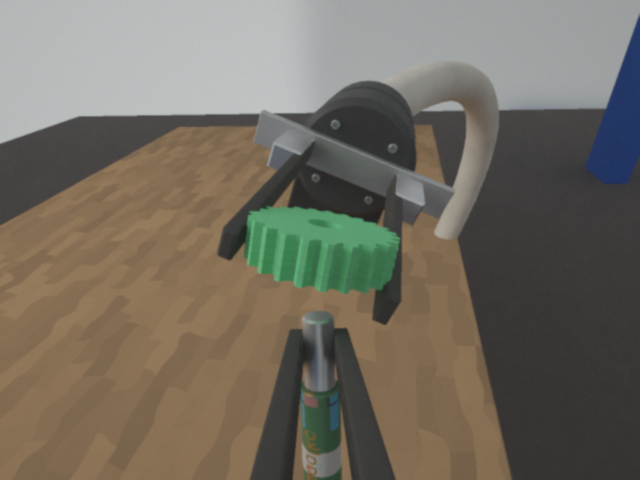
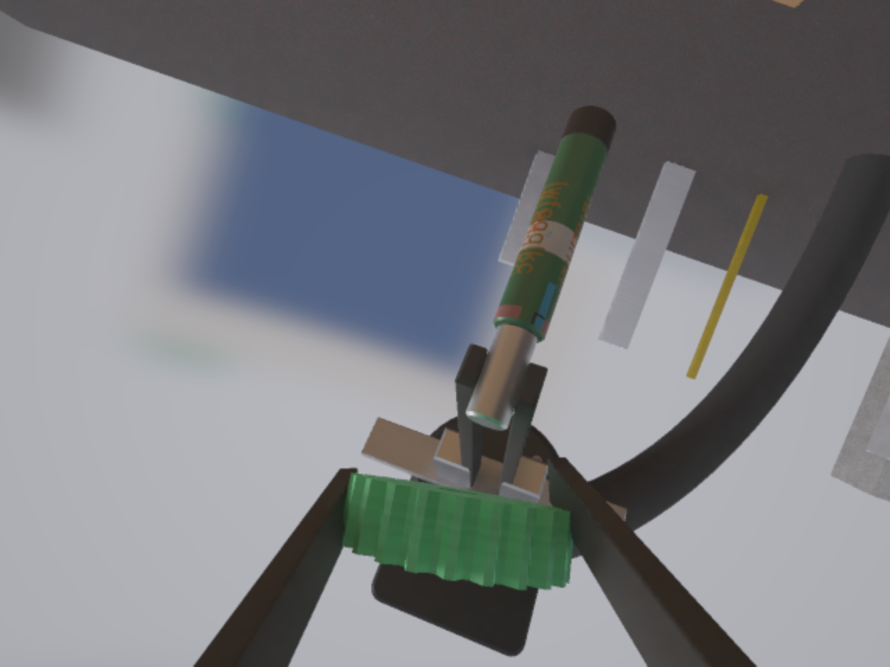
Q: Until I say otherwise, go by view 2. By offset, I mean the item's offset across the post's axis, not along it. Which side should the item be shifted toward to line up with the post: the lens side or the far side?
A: the far side
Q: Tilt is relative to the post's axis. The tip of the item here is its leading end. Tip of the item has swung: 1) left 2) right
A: 1
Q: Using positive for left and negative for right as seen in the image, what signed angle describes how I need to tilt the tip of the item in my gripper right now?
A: -12°
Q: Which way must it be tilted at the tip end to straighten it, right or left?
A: right
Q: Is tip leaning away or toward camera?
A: toward
